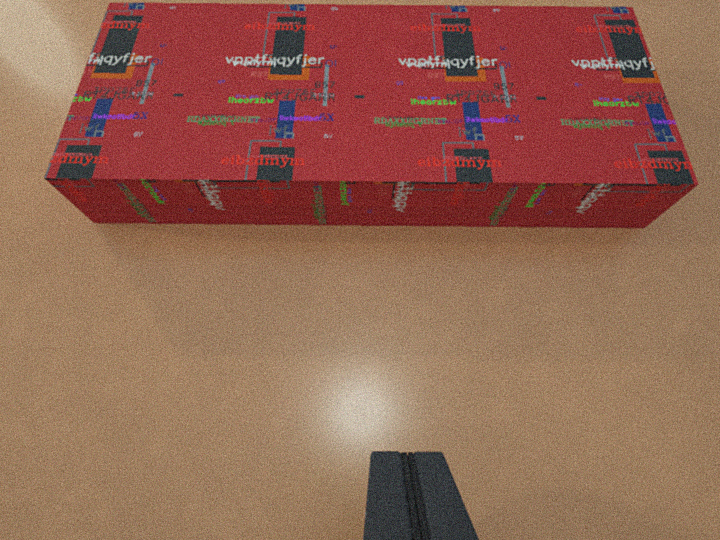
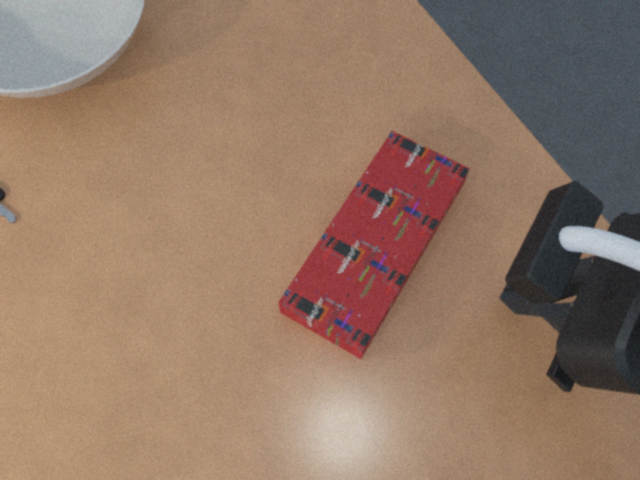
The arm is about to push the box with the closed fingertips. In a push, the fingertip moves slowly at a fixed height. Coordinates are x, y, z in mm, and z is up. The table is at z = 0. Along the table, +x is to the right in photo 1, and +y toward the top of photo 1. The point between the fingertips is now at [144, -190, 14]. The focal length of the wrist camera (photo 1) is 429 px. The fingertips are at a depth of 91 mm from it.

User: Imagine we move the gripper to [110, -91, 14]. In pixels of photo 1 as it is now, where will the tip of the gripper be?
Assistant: [282, 129]

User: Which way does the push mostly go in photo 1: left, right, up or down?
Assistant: up

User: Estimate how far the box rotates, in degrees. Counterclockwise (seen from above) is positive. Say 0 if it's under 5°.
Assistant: -19

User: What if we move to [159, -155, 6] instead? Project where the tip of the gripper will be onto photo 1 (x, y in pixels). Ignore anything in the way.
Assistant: [455, 341]
